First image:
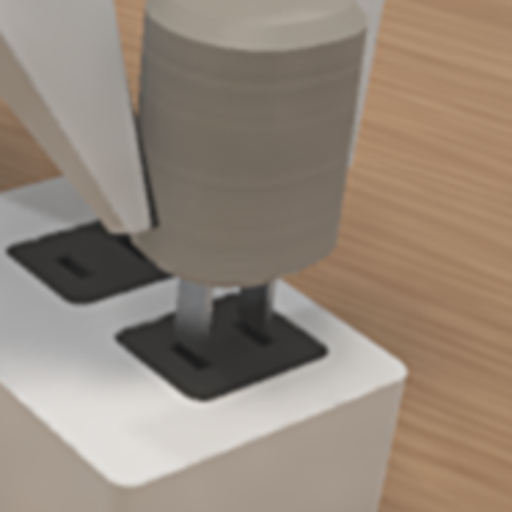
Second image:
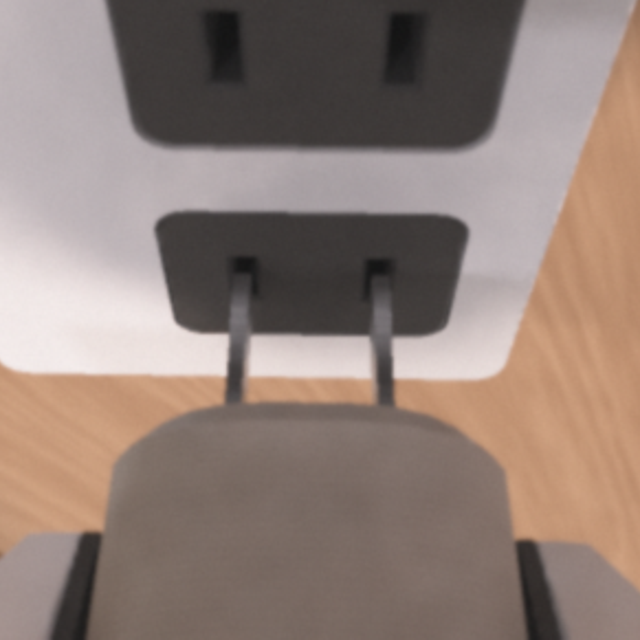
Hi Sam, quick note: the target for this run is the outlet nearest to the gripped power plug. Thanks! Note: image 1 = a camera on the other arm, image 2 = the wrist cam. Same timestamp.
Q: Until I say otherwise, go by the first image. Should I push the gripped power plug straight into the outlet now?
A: Yes. It's lined up and straight, so guide it straight in.

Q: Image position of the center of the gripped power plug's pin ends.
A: (221, 336)

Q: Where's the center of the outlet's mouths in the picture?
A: (222, 343)

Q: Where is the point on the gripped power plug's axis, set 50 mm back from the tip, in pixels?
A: (255, 32)

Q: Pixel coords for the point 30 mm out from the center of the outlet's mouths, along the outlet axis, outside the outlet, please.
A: (243, 169)

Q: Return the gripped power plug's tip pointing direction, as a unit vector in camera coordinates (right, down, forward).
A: [-0.03, 0.85, 0.53]

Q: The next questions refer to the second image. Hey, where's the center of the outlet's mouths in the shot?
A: (311, 279)

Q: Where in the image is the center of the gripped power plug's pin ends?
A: (311, 288)

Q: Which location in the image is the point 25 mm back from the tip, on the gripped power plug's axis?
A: (307, 575)

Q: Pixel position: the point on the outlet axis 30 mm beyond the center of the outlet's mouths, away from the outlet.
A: (306, 632)

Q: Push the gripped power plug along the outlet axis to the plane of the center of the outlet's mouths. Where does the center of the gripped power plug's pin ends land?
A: (311, 277)

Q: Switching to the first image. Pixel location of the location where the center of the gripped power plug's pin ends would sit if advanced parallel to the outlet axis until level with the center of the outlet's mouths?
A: (220, 342)
